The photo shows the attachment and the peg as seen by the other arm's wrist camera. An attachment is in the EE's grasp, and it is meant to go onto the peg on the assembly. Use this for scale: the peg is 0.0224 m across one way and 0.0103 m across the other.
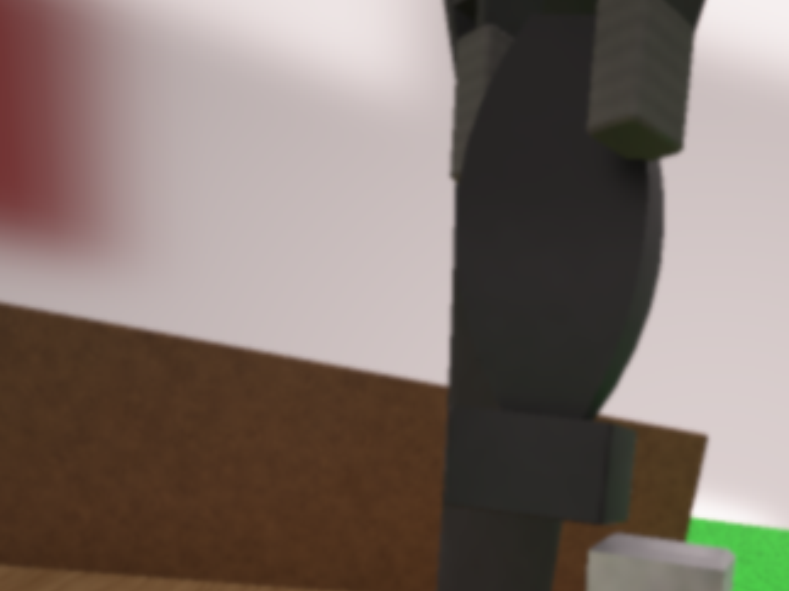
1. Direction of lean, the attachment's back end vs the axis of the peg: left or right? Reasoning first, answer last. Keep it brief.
Leading end at [539, 513]
50 mm back along its center line: [564, 200]
If it were straight, that would be at [547, 184]
The difference has a component of 14.4 px right
At about 6.72 px/mm, that's 14.4 / 6.72 = 2.1 mm
Its back end leans asin(2.1 / 50) = 2° that way, so its leading end points left
Answer: right

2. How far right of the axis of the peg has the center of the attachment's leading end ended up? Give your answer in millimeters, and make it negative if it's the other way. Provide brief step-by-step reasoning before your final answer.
Leading end at [539, 513], peg at [664, 545]
Gap along the axis ≈ 2.5 mm
Pushed straight on, it lands at [539, 528]
Its miss has a component of 125.9 px left
Scale that way ≈ 6.05 px/mm
Offset = 125.9 / 6.05 = 20.8 mm
Answer: -20.8

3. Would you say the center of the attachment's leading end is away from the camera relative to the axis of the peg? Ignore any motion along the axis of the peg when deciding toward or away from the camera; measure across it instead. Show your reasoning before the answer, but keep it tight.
Leading end at [539, 513], peg at [664, 545]
Gap along the axis ≈ 2.5 mm
Pushed straight on, it lands at [539, 528]
Its miss has a component of 10.1 px away from the camera
Scale that way ≈ 1.38 px/mm
Offset = 10.1 / 1.38 = 7.3 mm
Answer: yes

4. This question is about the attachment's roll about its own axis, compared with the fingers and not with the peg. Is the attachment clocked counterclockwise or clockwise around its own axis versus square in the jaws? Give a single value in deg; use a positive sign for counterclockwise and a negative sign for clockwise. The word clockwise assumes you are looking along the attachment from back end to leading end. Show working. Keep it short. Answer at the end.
Across its leading end, its midline runs from [465, 504] to [616, 523]
Square in the fingers, that would run from [493, 504] to [593, 524]
So it's rolled about 29° counterclockwise
Answer: 29

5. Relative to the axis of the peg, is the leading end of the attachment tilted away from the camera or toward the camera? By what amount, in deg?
toward, 7°

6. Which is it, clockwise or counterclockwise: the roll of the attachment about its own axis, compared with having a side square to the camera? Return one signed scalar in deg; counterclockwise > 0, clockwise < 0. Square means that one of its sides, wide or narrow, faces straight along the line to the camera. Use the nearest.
-24

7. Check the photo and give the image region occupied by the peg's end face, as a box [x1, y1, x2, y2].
[600, 533, 727, 558]

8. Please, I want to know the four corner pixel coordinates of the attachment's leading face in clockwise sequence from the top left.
[441, 504], [487, 503], [629, 521], [601, 526]

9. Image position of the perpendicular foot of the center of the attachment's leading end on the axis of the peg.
[665, 530]

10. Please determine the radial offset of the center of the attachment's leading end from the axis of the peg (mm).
22.1 mm
